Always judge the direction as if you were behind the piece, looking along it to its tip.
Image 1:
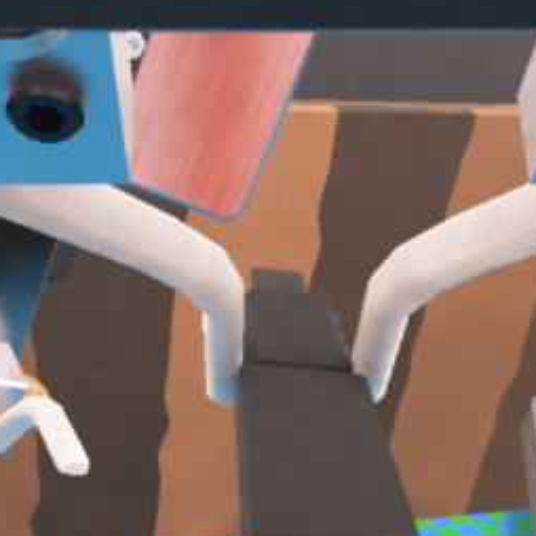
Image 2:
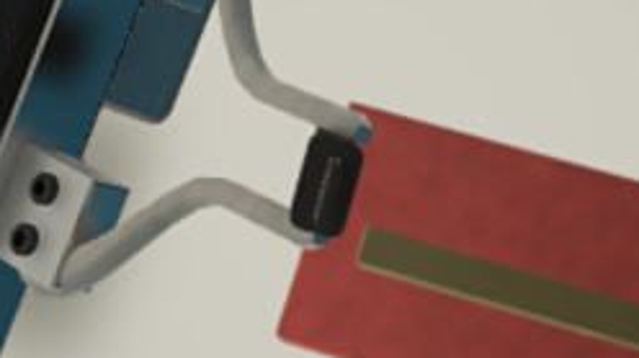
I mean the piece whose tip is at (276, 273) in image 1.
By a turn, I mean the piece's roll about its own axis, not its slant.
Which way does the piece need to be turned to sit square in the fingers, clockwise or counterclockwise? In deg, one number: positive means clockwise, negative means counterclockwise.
-6
